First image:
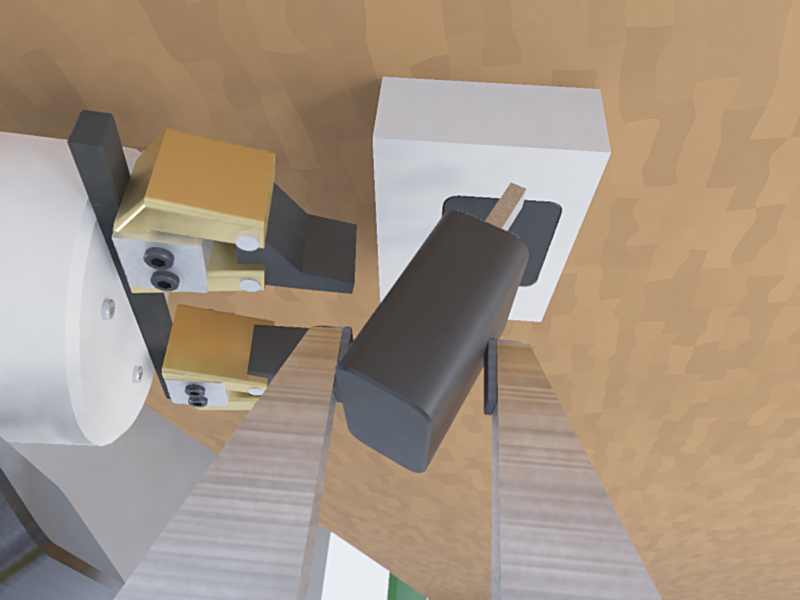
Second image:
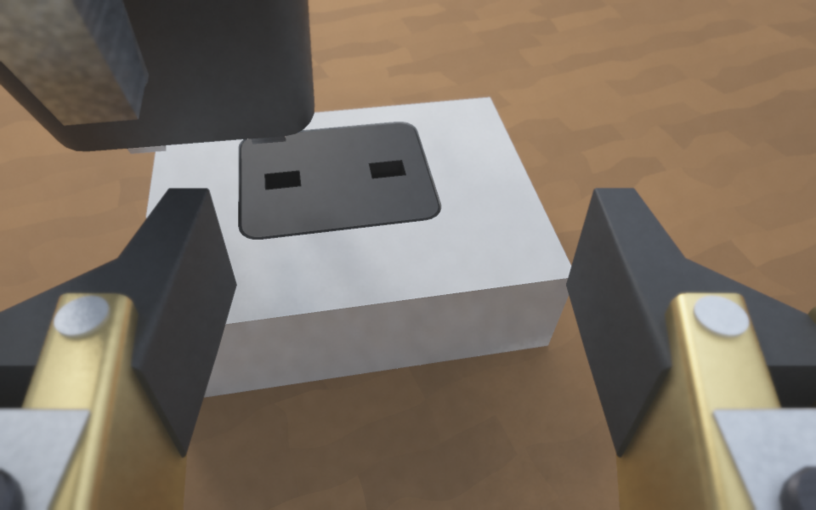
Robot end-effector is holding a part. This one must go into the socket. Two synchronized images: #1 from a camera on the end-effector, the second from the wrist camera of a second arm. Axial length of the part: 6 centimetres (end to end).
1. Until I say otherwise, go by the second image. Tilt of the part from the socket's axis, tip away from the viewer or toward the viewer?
away
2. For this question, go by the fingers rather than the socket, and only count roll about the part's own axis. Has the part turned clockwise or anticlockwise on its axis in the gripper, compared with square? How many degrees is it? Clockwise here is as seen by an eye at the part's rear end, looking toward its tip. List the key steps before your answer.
Across its tip, its midline runs from (131, 145) to (285, 133)
Square in the fingers, that would run from (131, 144) to (285, 133)
So it's rolled about 0°
So: 0°
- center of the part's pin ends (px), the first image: (509, 224)
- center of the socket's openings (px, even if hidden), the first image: (493, 245)
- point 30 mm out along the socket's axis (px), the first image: (494, 334)
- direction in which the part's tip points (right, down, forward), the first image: [0.51, -0.73, 0.46]
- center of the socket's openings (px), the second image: (335, 174)
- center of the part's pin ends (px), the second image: (209, 139)
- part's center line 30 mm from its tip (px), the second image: (165, 41)
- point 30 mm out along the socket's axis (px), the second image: (324, 41)
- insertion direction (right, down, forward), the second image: [-0.02, 0.65, 0.76]
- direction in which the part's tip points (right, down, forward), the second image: [-0.11, 0.27, 0.96]
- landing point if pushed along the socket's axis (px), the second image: (222, 184)
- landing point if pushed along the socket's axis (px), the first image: (508, 189)
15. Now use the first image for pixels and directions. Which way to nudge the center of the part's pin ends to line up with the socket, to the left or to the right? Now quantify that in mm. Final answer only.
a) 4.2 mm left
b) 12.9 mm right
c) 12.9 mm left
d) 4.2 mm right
a
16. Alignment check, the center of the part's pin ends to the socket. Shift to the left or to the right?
left
